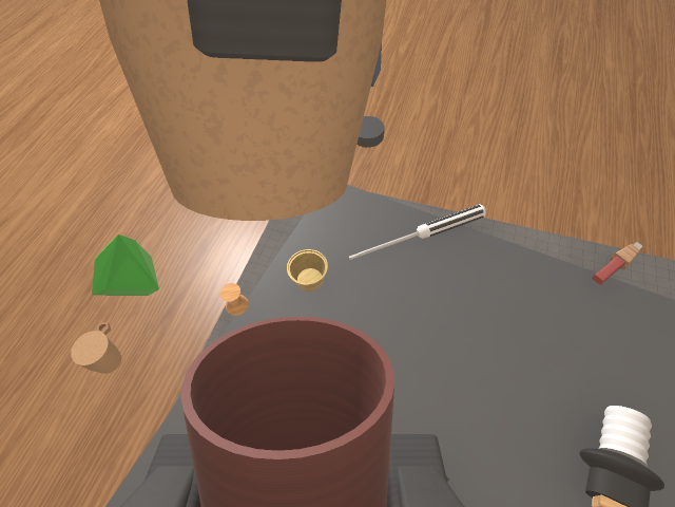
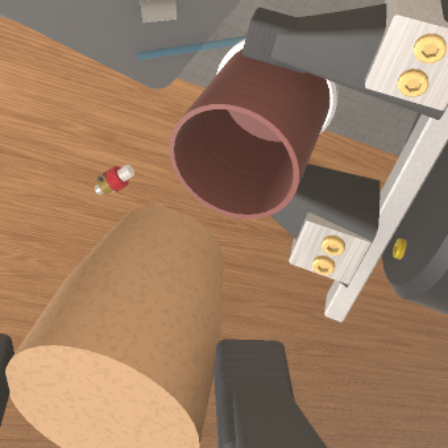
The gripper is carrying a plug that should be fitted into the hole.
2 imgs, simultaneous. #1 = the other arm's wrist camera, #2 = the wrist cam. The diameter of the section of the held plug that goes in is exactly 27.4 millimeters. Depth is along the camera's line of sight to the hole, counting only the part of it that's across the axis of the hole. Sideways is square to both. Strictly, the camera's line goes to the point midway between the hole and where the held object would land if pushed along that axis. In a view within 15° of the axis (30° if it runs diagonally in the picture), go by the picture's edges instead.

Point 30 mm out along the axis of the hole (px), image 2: (176, 255)
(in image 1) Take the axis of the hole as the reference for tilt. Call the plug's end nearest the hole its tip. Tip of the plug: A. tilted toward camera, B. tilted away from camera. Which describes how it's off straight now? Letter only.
B
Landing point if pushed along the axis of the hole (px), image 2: (218, 169)
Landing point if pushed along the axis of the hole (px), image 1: (274, 362)
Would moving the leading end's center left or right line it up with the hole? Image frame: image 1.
Right
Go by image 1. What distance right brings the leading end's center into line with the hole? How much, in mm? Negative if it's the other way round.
2.2
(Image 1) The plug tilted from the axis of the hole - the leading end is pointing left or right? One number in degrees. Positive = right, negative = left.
-0.4
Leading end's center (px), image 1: (261, 181)
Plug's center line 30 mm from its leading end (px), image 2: (106, 396)
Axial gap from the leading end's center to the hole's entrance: 27.8 mm
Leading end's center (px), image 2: (167, 251)
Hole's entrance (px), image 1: (290, 372)
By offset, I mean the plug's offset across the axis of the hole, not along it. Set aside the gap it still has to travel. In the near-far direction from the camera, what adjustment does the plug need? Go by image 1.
Move it nearer the camera.
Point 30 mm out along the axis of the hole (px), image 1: (278, 168)
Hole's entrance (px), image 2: (231, 164)
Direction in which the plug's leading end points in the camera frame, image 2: [0.29, -0.52, 0.80]
